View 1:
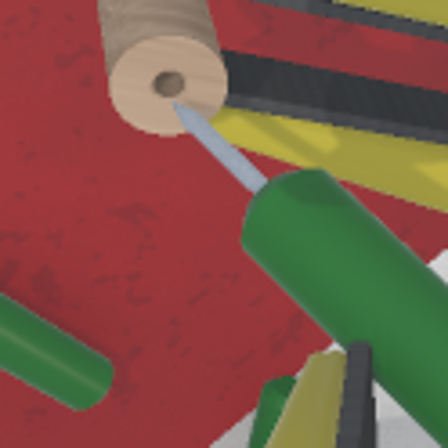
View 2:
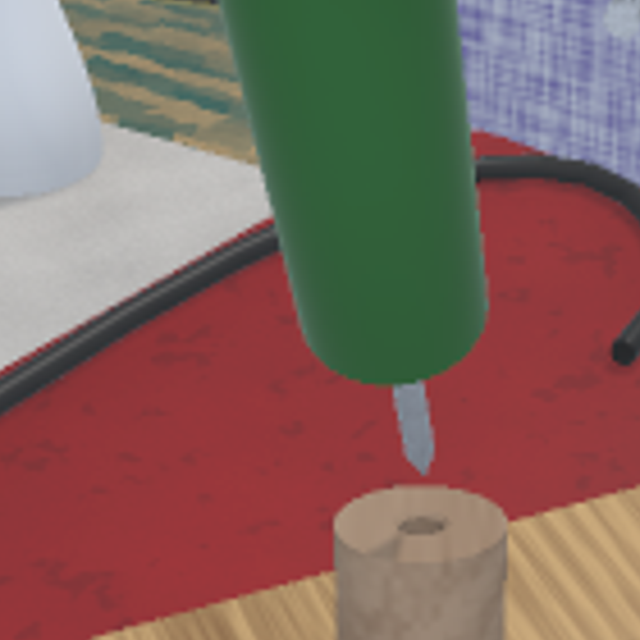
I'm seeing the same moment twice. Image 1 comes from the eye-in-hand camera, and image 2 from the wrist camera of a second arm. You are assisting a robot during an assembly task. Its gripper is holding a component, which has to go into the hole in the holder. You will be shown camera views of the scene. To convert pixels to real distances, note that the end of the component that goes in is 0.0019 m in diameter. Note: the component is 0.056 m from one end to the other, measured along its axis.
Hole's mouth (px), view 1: (169, 86)
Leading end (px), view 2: (423, 473)
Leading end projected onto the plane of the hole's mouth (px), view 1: (169, 84)
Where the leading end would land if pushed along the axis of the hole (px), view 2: (423, 522)
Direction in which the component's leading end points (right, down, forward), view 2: [-0.01, 0.54, 0.84]
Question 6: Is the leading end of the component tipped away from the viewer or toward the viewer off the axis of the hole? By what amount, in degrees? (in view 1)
20.1° toward
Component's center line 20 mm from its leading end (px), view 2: (389, 283)
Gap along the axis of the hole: 3.6 mm
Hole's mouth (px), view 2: (421, 522)
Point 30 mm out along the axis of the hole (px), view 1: (205, 258)
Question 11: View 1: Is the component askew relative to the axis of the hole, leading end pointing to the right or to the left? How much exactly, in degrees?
27.2° left
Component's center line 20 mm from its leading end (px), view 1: (303, 228)
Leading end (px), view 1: (173, 102)
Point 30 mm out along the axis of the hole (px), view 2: (422, 68)
